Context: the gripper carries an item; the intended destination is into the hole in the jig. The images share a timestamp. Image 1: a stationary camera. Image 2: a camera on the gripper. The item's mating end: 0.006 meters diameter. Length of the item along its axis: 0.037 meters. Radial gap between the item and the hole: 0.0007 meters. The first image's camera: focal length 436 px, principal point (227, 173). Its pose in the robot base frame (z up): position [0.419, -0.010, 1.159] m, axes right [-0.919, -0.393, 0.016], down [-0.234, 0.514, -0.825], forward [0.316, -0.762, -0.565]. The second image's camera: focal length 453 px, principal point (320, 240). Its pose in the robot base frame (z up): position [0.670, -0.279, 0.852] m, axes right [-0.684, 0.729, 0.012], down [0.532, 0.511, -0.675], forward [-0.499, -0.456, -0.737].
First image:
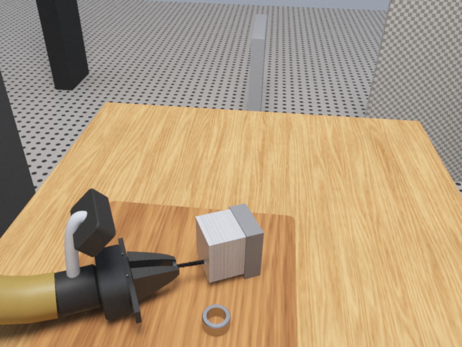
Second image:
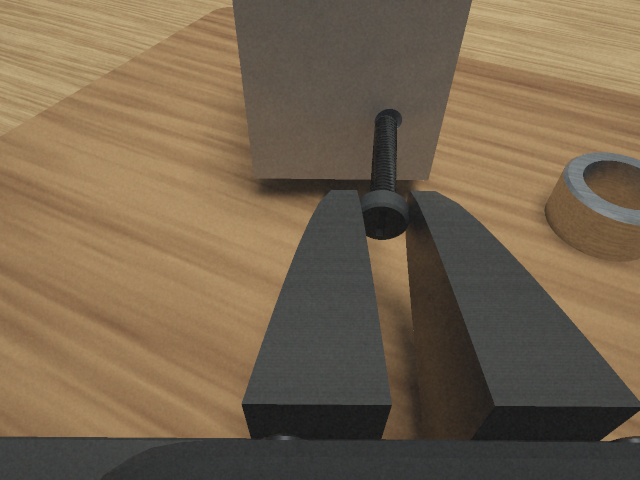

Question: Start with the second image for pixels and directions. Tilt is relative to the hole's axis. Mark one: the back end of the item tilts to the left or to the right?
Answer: left
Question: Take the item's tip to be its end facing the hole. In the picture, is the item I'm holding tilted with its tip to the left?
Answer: No
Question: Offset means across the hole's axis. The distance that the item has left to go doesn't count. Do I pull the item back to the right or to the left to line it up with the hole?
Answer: right
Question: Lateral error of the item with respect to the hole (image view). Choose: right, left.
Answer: Left
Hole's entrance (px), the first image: (205, 261)
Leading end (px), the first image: (203, 261)
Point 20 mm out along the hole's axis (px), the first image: (189, 265)
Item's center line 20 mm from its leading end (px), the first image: (187, 264)
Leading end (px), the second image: (385, 124)
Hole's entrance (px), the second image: (388, 121)
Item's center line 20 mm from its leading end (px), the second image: (383, 173)
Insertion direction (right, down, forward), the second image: [0.00, -0.74, 0.68]
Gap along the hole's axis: 2 mm
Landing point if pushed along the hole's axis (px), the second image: (385, 121)
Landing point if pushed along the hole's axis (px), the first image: (205, 261)
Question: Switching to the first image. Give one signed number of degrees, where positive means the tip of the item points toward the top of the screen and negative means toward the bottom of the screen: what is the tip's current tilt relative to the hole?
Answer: -4
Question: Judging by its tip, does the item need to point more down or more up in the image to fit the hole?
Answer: up
